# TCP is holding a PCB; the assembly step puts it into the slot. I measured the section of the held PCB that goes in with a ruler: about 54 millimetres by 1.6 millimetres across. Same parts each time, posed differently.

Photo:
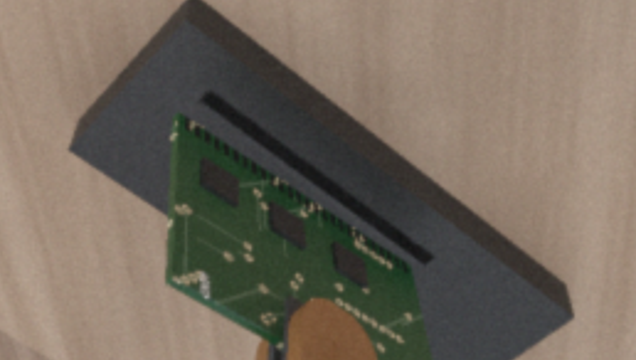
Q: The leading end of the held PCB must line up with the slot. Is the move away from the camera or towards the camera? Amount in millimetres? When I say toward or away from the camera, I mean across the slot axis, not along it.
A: 3.5 mm away

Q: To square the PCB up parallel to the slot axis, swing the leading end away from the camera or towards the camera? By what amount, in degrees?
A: 0.7 degrees away

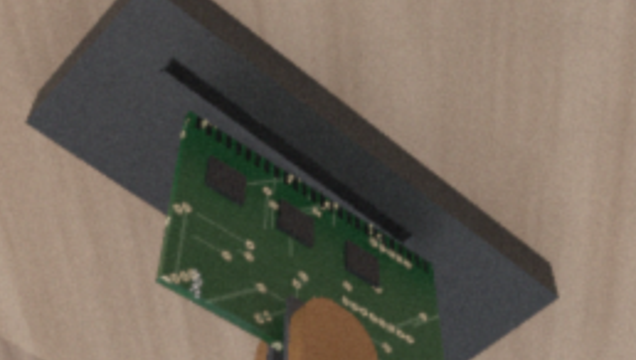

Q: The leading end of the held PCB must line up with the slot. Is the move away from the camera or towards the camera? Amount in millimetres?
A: 4.9 mm towards

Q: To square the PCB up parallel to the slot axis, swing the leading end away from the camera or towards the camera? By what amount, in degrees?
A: 0.8 degrees away

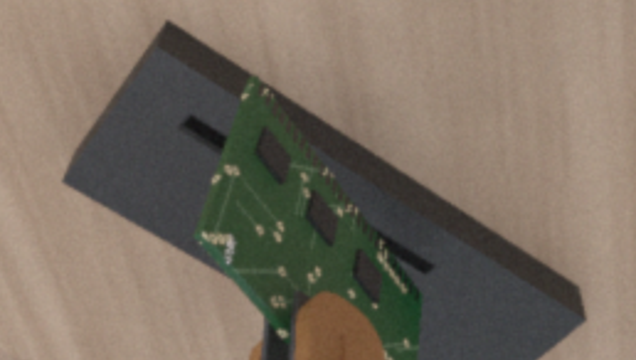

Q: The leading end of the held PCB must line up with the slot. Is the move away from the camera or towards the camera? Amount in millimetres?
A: 6.9 mm away

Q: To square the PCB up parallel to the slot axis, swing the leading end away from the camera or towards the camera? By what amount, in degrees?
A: 2.2 degrees away

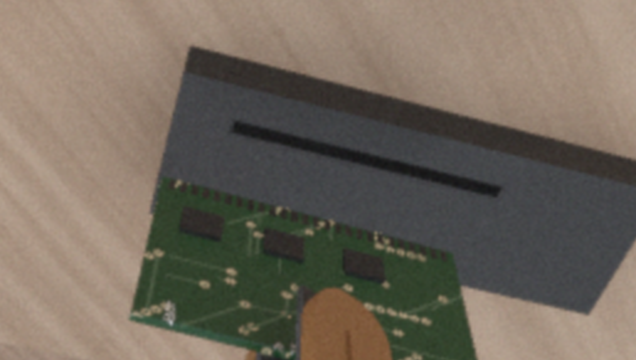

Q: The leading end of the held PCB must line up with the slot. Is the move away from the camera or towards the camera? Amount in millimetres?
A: 4.2 mm away

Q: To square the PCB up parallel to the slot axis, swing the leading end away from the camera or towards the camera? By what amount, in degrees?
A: 7.7 degrees towards
